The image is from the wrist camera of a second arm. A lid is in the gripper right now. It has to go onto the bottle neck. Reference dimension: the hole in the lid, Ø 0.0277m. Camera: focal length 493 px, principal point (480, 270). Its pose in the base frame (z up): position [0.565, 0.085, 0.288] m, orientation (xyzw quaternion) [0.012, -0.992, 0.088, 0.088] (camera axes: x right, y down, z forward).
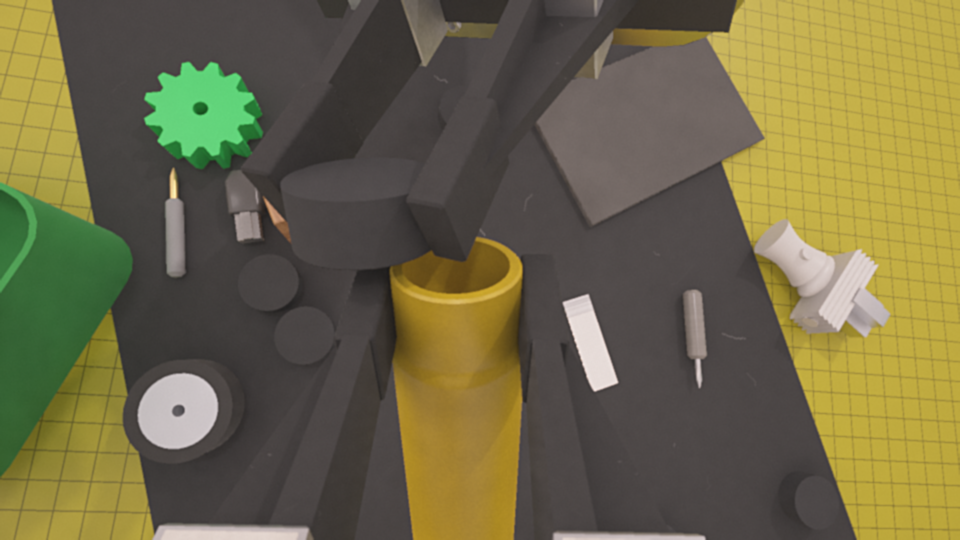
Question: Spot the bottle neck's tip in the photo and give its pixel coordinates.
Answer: (456, 264)
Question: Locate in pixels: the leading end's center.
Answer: (369, 238)
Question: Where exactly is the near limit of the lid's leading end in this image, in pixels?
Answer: (365, 270)
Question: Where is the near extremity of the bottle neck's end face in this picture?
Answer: (464, 299)
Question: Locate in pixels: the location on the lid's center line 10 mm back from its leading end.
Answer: (364, 191)
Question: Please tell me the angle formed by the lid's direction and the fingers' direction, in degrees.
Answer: 57°
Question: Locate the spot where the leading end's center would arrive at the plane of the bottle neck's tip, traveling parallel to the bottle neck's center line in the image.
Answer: (371, 253)
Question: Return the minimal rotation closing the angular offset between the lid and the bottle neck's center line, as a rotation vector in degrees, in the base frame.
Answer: [-4, 0, 1]
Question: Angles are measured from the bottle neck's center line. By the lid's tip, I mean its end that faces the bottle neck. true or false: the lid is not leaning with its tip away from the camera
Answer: true
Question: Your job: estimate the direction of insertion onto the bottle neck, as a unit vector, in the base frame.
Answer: [-0.12, 0.76, -0.64]
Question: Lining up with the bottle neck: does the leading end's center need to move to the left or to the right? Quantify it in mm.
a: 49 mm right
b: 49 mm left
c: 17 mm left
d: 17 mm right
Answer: d
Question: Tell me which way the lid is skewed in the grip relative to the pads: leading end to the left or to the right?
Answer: right
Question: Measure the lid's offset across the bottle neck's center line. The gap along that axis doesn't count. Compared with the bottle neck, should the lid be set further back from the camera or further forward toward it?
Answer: Further forward
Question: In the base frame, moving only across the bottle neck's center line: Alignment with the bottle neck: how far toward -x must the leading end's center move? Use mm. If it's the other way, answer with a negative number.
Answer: 17
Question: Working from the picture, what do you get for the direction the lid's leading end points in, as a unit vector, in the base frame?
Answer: [-0.12, 0.80, -0.59]
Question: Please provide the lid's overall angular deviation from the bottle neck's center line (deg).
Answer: 4°
